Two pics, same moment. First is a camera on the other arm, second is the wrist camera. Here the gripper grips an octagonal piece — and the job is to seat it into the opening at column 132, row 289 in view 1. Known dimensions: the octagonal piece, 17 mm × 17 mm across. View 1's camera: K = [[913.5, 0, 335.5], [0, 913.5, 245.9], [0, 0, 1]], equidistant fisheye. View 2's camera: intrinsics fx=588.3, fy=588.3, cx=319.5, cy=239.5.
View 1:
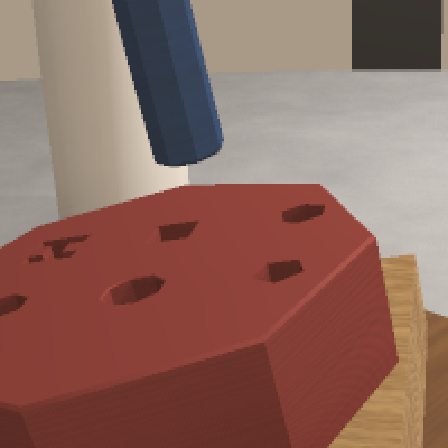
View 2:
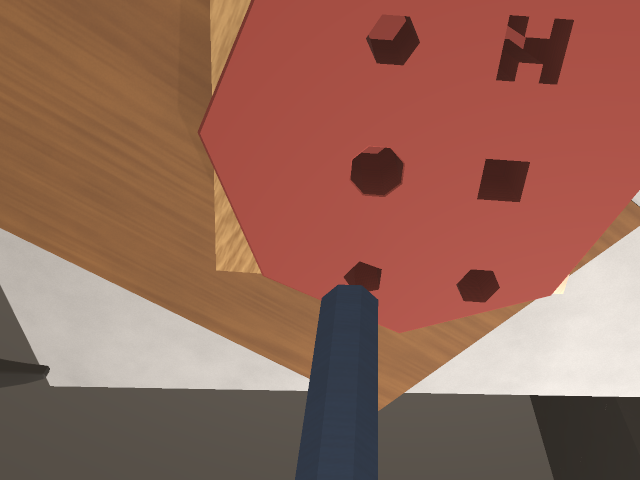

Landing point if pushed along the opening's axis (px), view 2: [347, 245]
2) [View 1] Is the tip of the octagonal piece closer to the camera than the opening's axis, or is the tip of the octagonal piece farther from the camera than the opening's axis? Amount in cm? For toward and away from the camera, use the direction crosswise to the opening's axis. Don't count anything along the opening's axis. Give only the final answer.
1.74 cm closer
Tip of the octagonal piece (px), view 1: [190, 154]
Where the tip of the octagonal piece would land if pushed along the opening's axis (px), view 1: [224, 288]
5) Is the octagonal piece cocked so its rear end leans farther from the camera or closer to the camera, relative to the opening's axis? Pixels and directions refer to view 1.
Closer
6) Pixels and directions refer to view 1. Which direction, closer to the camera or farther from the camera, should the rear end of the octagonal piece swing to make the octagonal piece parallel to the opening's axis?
Farther
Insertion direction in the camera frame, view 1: [0.19, 0.91, 0.37]
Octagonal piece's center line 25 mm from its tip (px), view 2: [345, 361]
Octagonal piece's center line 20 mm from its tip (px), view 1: [170, 79]
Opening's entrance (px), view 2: [376, 171]
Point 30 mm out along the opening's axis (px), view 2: [383, 211]
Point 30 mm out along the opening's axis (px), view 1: [103, 189]
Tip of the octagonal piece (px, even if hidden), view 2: [349, 306]
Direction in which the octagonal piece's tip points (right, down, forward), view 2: [0.09, -0.49, 0.87]
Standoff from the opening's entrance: 3.75 cm
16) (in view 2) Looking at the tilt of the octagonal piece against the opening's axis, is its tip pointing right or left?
Right
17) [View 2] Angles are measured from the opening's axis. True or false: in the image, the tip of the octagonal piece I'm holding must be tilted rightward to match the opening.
False
